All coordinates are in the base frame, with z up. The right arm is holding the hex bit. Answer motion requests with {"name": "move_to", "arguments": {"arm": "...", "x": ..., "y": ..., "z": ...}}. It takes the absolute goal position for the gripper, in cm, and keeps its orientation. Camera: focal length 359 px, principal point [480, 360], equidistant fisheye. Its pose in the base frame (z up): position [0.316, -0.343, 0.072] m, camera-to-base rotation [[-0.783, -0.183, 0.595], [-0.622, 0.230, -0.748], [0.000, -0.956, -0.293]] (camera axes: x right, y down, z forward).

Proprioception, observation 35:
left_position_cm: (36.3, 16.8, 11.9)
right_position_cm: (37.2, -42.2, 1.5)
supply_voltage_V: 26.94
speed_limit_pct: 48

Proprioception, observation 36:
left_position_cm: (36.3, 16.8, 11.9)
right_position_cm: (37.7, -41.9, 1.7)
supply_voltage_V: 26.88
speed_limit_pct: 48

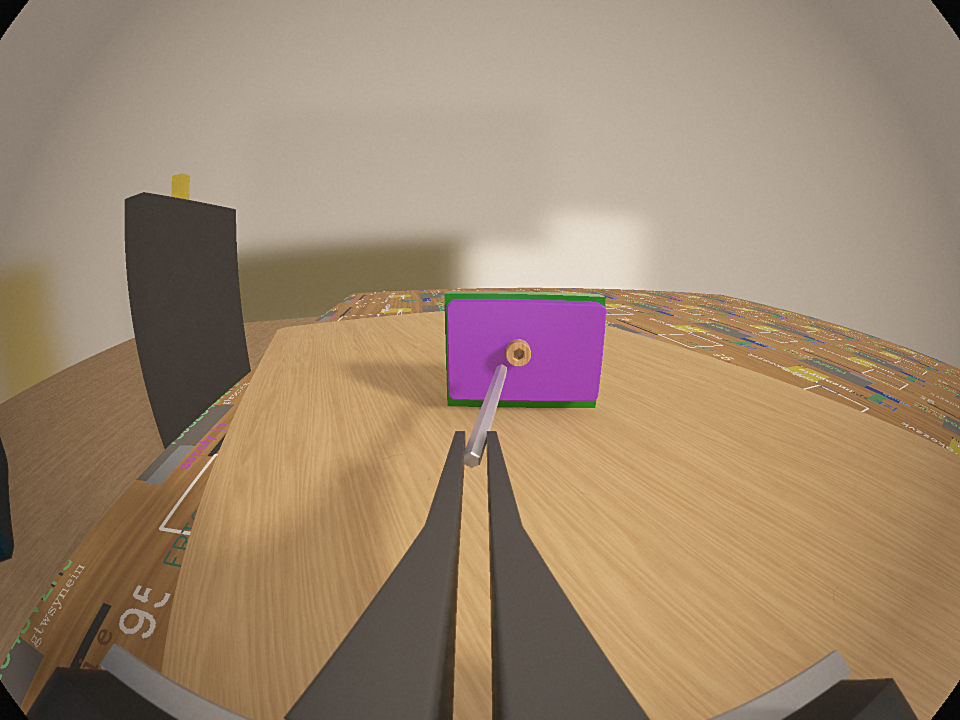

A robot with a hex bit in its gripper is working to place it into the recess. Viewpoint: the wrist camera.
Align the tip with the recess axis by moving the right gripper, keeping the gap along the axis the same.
{"name": "move_to", "arguments": {"arm": "right", "x": 37.0, "y": -42.4, "z": 2.2}}

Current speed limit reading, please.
48%
